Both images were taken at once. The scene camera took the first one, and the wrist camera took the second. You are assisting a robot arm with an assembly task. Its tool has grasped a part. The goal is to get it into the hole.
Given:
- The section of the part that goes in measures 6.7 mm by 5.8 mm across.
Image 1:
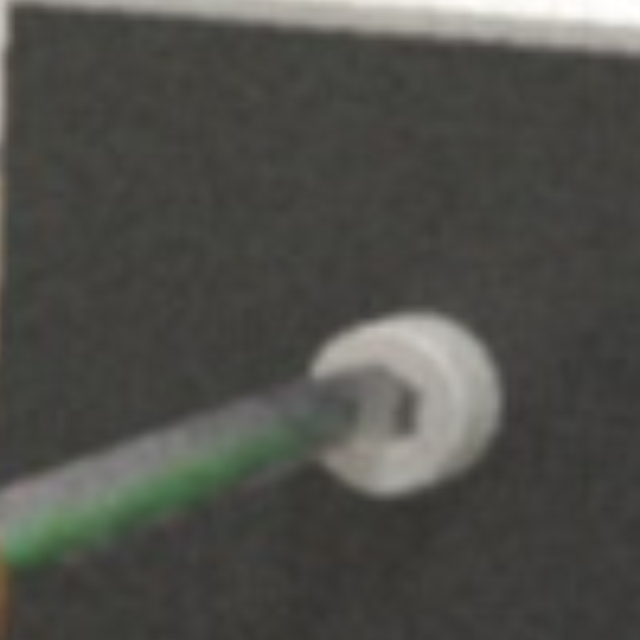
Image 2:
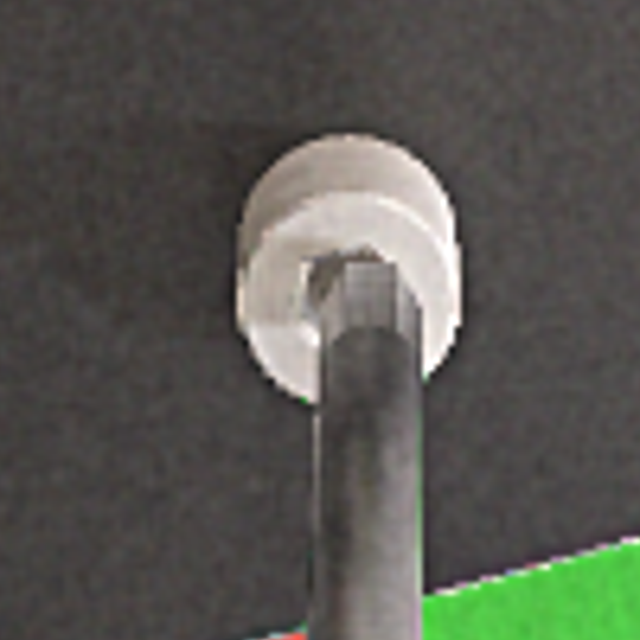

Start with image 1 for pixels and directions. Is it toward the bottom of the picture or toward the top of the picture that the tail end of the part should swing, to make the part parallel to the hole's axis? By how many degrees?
1.1 degrees up

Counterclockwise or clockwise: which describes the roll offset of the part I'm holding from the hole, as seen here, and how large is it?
Clockwise, 16.3°.

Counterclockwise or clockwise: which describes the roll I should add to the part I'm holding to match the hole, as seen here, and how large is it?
Counterclockwise, 16.3°.

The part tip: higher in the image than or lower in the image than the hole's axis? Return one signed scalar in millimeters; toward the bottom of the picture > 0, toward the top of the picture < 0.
-2

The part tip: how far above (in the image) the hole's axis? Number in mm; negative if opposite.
2
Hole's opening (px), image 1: (382, 412)
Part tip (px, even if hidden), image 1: (368, 395)
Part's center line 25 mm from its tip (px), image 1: (250, 442)
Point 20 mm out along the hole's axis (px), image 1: (290, 445)
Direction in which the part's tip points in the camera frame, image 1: [0.46, -0.24, 0.86]
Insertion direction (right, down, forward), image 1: [0.45, -0.22, 0.86]
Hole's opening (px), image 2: (348, 305)
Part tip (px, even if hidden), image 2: (370, 303)
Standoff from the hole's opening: 2 mm
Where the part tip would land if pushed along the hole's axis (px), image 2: (370, 290)
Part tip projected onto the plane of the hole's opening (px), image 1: (377, 392)
